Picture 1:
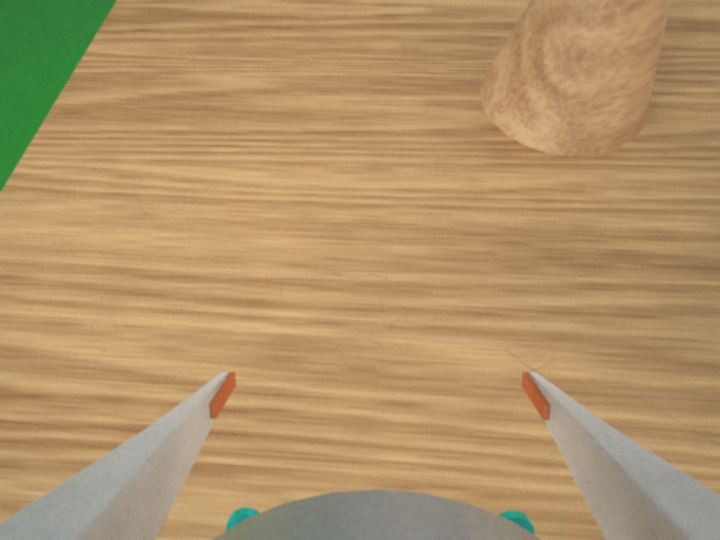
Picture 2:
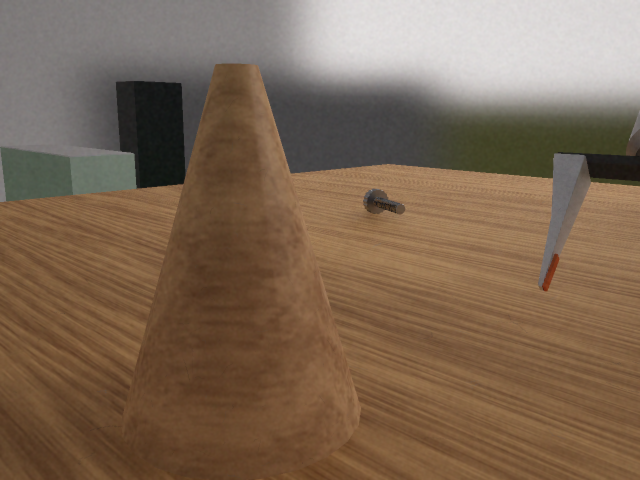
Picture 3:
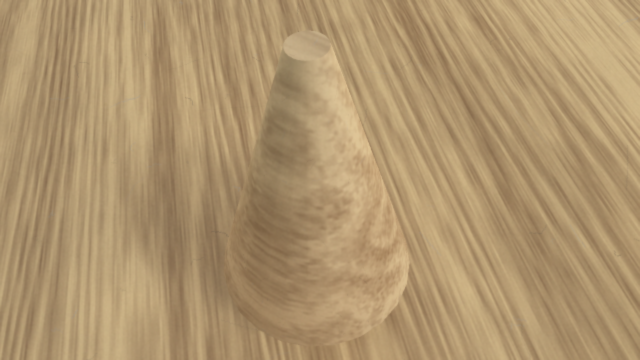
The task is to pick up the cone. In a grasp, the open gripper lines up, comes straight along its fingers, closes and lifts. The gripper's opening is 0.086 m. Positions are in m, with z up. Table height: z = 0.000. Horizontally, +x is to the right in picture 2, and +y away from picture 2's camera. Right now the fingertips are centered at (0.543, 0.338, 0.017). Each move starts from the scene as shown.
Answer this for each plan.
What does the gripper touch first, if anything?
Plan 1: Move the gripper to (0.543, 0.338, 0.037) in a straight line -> Nothing
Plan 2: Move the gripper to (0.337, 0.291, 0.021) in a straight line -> The cone
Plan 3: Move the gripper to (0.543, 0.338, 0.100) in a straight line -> Nothing
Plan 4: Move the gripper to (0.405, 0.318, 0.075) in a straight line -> Nothing
